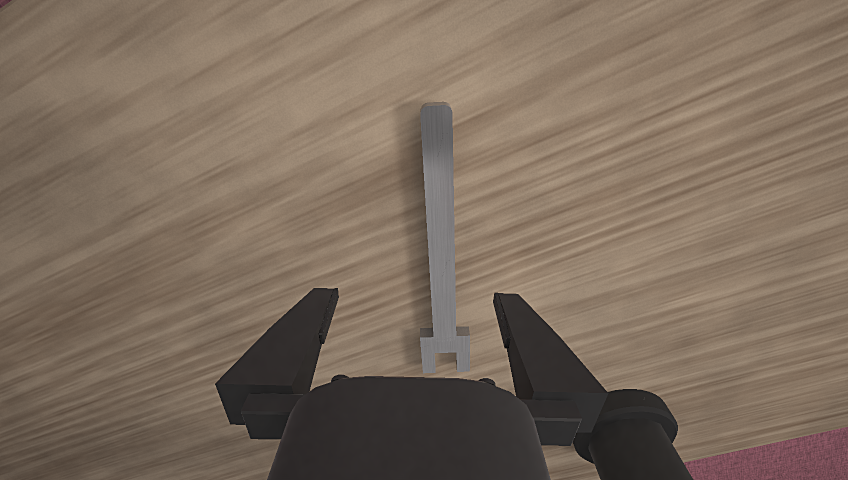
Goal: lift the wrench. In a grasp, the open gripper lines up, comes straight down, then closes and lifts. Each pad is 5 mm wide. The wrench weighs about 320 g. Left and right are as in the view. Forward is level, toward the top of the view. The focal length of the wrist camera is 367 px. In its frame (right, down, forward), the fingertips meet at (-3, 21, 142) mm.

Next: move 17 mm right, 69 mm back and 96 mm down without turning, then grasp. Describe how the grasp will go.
It's held firmly, and lifts cleanly.

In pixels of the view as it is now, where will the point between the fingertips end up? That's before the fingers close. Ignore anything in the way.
(443, 286)

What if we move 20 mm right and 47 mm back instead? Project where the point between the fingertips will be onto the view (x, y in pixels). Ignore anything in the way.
(461, 376)

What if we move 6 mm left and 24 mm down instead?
(402, 260)
